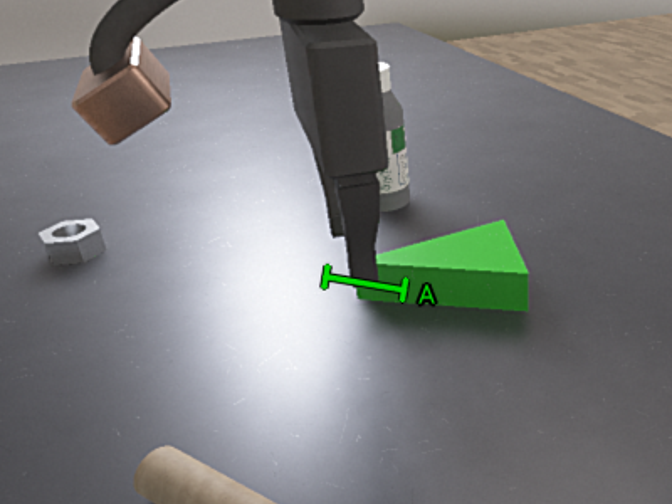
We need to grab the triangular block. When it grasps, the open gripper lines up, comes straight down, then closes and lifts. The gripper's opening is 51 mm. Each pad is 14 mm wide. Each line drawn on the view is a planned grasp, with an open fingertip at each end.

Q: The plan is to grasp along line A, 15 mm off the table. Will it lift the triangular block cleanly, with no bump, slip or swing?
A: No.
